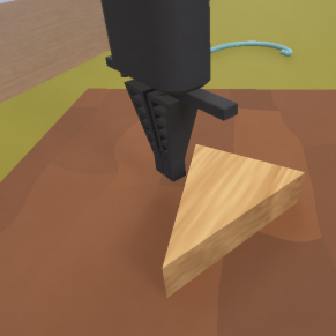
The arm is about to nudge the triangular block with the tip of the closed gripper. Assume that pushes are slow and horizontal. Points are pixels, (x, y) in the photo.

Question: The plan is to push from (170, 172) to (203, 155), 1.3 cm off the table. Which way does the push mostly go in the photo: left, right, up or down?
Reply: right

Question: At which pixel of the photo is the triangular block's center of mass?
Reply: (225, 200)

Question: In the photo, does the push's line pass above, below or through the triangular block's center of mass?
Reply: Above it

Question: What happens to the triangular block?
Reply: It slides, and turns clockwise by about 15° (seen from above).
